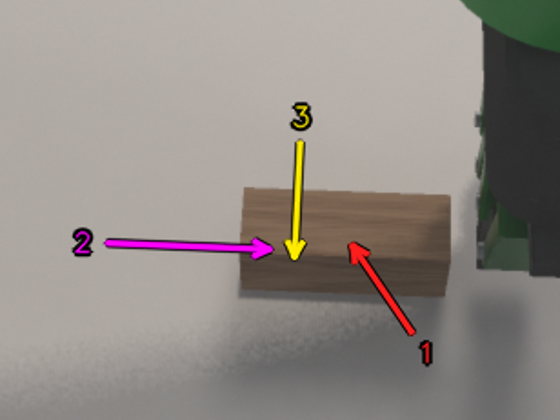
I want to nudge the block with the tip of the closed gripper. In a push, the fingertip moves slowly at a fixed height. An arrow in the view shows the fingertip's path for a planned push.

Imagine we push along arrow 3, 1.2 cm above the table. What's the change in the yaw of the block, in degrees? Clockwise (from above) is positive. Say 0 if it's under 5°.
-43
